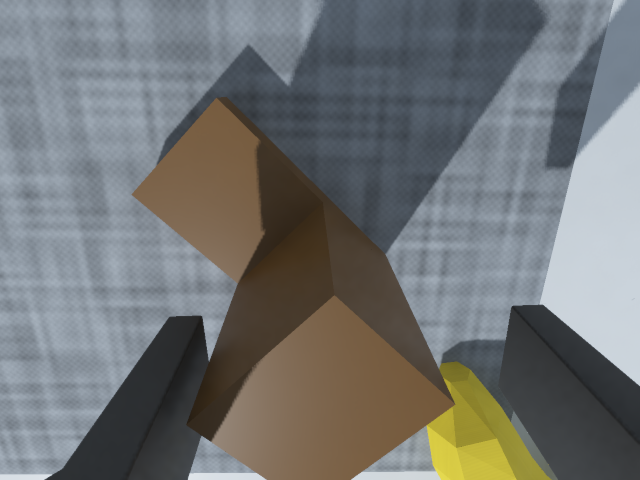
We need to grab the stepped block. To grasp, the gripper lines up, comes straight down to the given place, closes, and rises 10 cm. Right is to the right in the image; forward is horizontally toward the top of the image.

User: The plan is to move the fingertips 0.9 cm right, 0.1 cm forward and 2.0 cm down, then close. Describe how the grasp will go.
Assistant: A finger hits the stepped block on the way in.

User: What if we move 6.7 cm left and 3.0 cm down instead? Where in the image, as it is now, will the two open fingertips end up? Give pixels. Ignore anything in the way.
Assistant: (10, 300) and (246, 293)
